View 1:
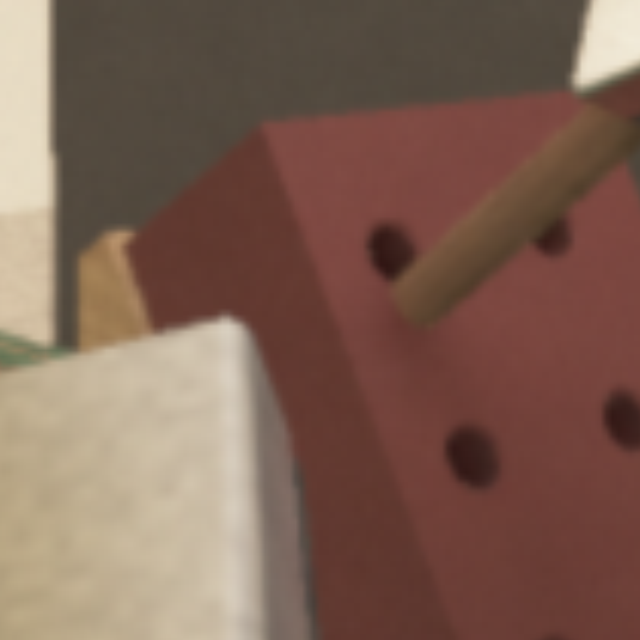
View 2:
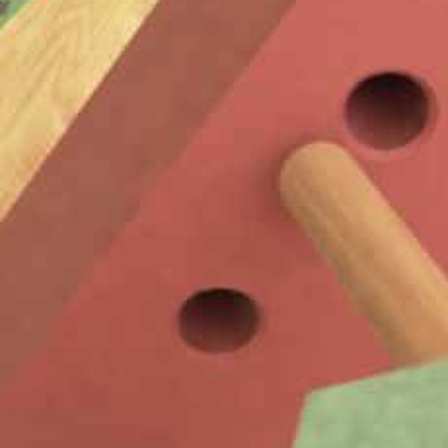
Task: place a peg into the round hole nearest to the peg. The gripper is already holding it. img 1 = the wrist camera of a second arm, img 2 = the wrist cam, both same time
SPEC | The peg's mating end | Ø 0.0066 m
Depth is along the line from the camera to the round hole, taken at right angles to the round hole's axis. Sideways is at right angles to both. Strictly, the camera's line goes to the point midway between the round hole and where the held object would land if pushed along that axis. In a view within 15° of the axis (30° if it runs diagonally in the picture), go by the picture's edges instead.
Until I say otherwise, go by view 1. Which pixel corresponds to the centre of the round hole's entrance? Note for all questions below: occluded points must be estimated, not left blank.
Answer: [396, 253]

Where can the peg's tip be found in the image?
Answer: [416, 302]

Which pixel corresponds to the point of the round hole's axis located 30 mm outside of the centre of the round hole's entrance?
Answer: [569, 131]

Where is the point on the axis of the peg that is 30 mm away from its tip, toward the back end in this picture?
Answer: [596, 142]

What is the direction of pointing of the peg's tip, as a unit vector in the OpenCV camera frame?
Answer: [-0.49, 0.51, 0.71]

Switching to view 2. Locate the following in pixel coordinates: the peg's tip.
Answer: [317, 179]

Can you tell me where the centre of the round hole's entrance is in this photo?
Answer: [388, 115]

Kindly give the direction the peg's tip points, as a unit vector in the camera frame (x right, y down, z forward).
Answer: [-0.44, -0.52, 0.73]

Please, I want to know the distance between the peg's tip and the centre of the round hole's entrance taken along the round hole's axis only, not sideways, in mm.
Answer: 3 mm

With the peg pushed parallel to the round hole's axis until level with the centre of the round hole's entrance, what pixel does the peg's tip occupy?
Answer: [313, 162]

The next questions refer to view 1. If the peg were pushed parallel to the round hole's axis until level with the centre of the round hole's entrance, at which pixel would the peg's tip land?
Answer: [401, 312]

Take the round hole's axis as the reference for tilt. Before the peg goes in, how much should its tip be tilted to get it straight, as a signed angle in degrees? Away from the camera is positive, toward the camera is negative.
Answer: +8.4°

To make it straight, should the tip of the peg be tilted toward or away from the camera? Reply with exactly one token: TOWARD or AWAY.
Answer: AWAY

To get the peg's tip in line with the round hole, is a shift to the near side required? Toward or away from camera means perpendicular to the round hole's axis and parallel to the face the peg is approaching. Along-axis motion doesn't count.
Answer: no

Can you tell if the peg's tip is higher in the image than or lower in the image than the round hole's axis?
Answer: lower

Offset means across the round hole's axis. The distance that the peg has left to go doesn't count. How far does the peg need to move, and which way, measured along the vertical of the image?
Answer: 6 mm toward the top

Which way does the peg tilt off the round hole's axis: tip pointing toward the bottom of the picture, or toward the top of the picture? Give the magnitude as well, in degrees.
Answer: down, 6.4°

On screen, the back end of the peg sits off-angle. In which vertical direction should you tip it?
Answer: Down

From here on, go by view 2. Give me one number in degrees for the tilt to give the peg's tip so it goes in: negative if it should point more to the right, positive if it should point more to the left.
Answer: -10.6°

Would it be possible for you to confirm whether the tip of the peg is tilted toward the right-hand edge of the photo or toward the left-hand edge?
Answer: It is tilted toward the left-hand edge.
